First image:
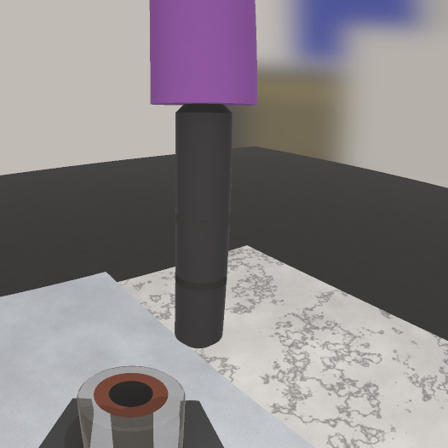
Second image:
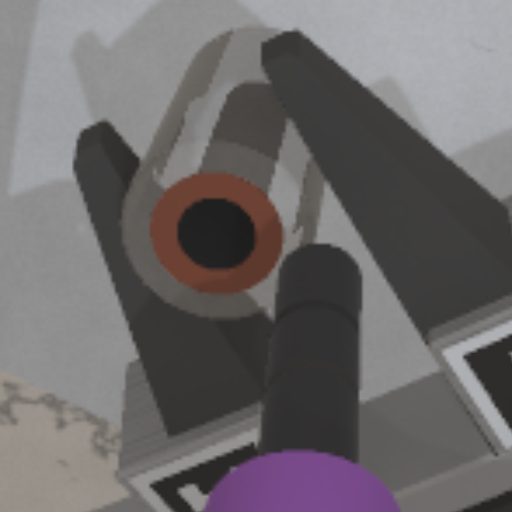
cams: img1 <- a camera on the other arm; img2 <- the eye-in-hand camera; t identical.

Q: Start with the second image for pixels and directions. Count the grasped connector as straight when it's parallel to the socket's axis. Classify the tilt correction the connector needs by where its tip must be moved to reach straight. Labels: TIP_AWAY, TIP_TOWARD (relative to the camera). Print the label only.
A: TIP_AWAY
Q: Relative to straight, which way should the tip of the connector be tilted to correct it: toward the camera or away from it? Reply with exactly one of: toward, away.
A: away
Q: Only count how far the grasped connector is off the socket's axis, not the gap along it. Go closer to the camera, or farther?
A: Farther.
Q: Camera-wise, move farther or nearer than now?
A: Farther
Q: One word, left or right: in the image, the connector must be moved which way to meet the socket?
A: left
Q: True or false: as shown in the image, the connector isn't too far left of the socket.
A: True
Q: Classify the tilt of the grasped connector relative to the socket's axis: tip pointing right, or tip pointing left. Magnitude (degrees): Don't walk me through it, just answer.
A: Left, 3 deg
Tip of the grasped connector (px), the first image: (198,338)
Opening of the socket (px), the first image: (130,393)
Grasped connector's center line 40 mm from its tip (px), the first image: (202,17)
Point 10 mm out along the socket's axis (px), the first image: (128,338)
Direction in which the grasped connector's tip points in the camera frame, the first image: [0.01, 0.98, 0.21]
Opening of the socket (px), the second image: (216,234)
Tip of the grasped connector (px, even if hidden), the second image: (320,273)
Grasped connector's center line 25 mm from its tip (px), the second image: (306,477)
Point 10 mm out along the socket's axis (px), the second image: (199,287)
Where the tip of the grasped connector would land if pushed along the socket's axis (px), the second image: (329,213)
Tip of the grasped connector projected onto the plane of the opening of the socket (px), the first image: (194,402)
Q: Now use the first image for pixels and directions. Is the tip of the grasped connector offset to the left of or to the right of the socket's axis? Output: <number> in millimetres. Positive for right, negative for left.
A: +9.5
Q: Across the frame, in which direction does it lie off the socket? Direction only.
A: right
